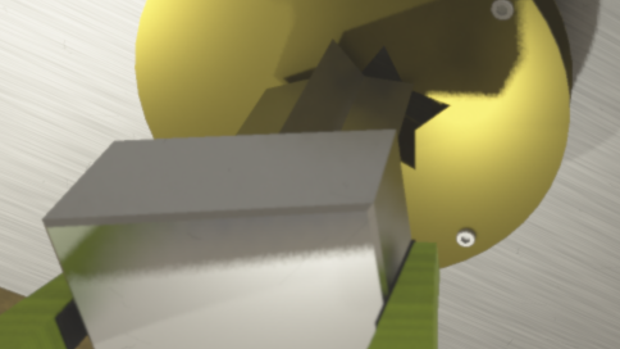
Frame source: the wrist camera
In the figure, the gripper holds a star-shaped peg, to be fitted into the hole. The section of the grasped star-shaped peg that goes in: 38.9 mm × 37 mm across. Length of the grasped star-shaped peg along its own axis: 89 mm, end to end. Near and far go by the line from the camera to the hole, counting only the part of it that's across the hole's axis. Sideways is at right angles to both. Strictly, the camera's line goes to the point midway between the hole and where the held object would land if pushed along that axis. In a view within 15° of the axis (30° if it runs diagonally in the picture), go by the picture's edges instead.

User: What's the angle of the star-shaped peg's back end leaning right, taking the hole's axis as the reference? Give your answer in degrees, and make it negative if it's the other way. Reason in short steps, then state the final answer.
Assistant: Tip at (345, 104)
50 mm back along its center line: (299, 207)
If it were straight, that would be at (280, 205)
The difference has a component of 17.2 px right
At about 4.73 px/mm, that's 17.2 / 4.73 = 3.6 mm
Its back end leans asin(3.6 / 50) = 4° that way, so its tip points left
So: +4
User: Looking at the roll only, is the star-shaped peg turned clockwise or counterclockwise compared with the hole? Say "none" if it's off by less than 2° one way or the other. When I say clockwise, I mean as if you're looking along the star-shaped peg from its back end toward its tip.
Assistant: Counterclockwise
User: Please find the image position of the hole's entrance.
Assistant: (377, 112)
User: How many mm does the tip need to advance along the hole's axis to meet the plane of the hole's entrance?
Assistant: 1.4 mm
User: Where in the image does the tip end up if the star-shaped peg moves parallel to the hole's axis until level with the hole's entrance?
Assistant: (346, 102)
